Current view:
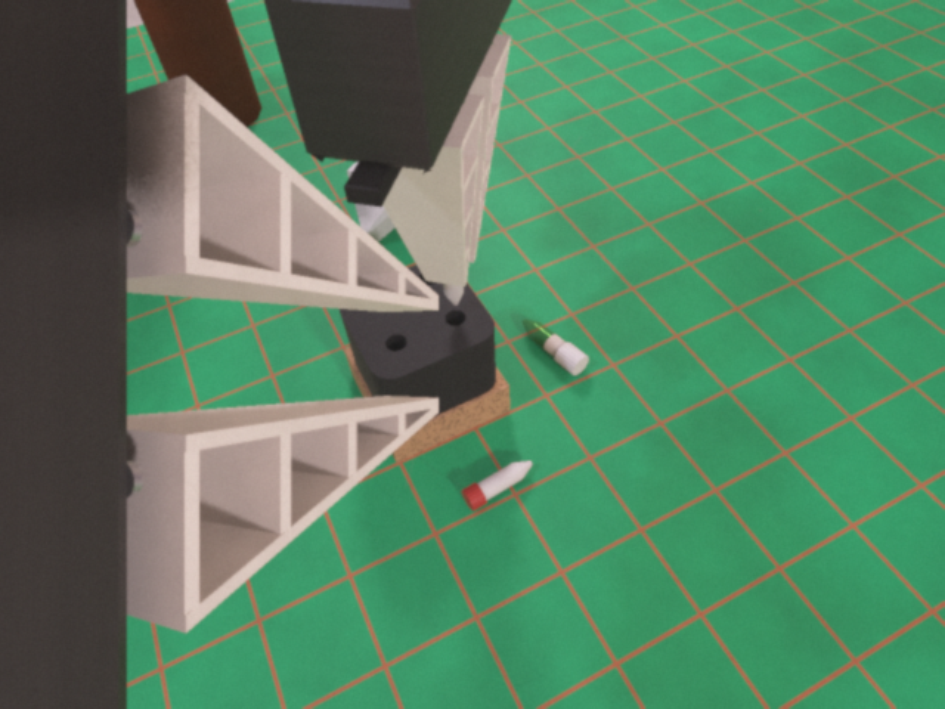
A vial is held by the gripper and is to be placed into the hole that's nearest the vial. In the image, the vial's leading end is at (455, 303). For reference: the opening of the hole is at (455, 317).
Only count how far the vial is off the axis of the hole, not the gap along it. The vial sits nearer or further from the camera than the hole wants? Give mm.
Further, 3.2 mm.

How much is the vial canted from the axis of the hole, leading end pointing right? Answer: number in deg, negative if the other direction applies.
1.1

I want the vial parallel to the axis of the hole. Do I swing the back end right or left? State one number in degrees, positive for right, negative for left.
1.1
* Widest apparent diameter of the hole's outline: 21 px
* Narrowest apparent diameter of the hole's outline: 16 px
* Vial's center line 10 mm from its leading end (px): (453, 287)
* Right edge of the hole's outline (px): (466, 316)
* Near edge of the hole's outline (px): (456, 325)
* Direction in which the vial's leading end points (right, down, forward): [0.08, 0.62, 0.78]
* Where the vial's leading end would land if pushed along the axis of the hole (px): (456, 312)
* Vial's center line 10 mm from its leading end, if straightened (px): (453, 287)
